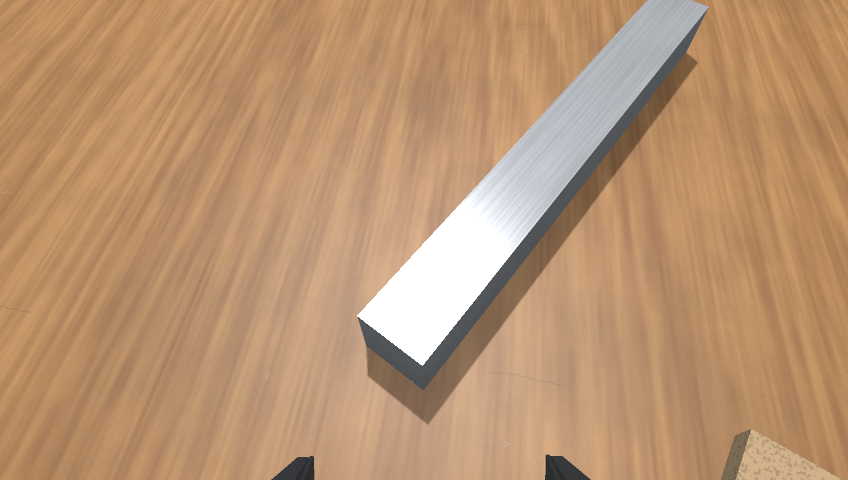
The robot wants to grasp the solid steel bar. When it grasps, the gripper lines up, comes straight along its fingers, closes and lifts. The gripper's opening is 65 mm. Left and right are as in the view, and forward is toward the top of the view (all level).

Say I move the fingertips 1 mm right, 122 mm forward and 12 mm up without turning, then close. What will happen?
The fingers miss it, and close on air.

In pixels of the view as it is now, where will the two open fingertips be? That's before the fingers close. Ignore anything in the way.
(346, 129) and (512, 128)

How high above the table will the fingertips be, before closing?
66 mm

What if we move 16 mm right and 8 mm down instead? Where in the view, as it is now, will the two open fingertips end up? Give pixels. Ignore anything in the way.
(374, 476) and (595, 475)

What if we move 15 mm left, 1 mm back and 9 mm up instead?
(253, 472) and (497, 471)

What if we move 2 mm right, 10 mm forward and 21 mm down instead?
(337, 449) and (536, 448)

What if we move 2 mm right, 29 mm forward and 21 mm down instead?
(341, 391) and (528, 390)
